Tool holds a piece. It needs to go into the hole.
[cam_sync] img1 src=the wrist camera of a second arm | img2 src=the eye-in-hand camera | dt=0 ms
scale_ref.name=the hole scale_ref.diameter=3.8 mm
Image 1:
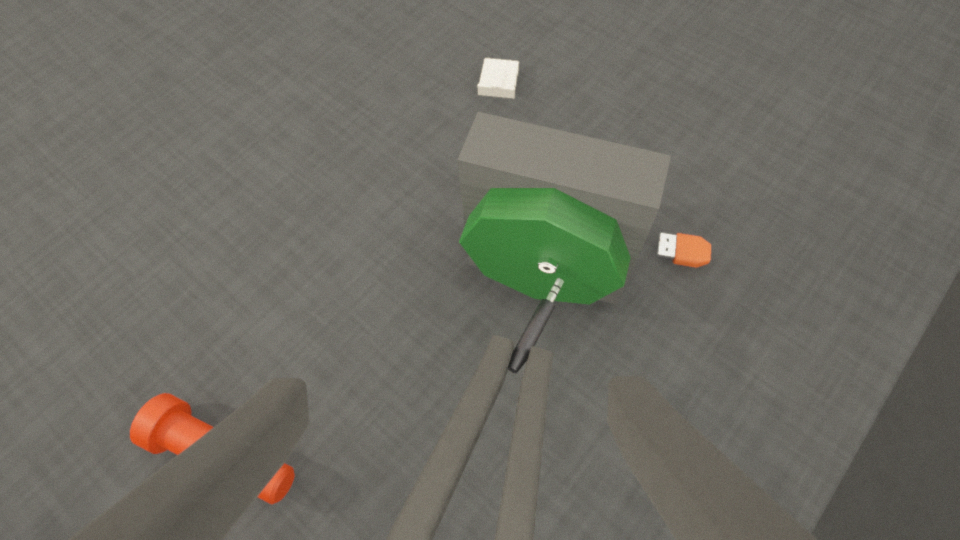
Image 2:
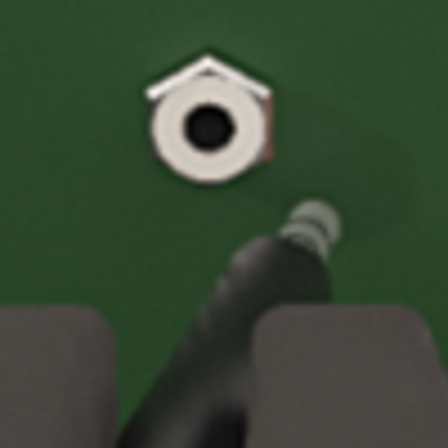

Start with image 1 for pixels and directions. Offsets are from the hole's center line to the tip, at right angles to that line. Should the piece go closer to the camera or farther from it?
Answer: Closer
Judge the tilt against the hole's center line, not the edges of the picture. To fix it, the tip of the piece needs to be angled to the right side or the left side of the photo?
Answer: It needs to be angled to the left side.
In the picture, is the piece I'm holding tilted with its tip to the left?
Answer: No
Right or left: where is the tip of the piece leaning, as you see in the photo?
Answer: right
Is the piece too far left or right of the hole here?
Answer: right
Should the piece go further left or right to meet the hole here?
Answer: left
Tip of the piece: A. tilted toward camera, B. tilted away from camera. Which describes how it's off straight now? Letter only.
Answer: B
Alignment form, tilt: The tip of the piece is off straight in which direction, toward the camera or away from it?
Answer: The tip is off straight by 3.9° away from the camera.
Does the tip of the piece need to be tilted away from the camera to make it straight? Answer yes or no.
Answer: no
